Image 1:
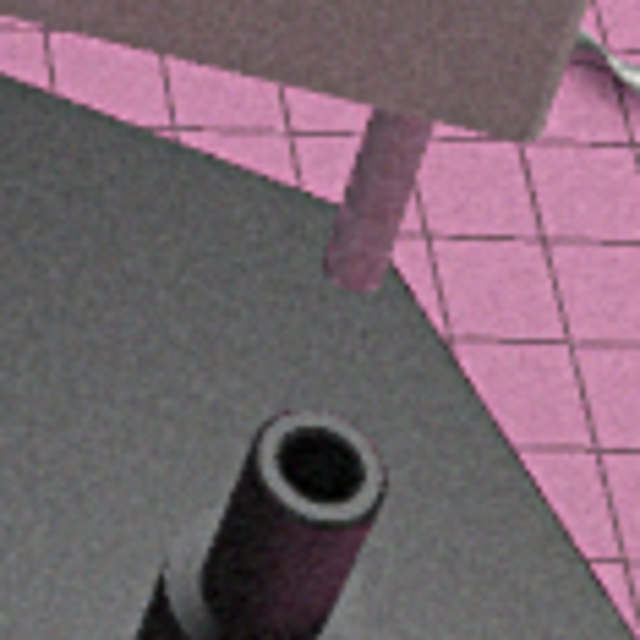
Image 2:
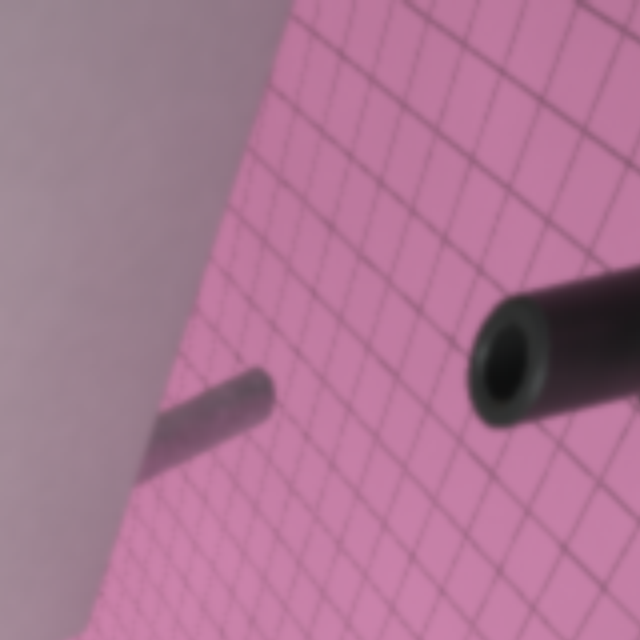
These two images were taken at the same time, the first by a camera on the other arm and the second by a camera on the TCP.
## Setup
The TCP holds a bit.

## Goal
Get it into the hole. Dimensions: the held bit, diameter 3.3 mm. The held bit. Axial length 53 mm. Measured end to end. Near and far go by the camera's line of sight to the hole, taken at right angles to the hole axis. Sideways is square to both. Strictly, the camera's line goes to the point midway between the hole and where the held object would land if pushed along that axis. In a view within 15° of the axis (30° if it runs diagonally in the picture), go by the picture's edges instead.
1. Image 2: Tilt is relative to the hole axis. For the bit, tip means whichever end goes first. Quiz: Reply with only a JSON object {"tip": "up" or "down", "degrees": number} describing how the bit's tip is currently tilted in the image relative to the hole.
{"tip": "up", "degrees": 10}

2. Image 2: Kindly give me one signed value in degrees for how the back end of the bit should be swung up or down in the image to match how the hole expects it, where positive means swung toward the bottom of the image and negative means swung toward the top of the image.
-10°

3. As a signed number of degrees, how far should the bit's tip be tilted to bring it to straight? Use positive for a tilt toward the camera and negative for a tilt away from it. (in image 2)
+10°

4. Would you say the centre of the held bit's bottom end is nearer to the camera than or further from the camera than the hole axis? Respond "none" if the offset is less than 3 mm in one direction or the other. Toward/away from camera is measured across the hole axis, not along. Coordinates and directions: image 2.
none

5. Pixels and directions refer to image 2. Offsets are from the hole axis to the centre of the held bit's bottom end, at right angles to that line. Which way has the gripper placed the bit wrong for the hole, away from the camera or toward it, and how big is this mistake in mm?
Toward the camera, 1.9 mm.

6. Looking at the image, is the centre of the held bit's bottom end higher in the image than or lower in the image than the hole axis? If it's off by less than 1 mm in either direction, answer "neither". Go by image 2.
Higher

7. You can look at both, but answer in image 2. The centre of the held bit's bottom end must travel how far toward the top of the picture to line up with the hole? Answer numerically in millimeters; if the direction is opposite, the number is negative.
-1.7
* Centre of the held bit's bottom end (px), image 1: (350, 274)
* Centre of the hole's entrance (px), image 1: (320, 465)
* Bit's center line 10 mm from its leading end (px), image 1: (397, 133)
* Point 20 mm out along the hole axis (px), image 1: (406, 268)
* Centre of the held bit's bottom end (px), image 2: (261, 393)
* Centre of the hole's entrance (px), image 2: (501, 365)
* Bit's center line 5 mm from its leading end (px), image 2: (197, 425)
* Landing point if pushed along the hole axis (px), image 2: (523, 330)
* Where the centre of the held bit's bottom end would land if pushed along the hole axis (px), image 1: (275, 453)
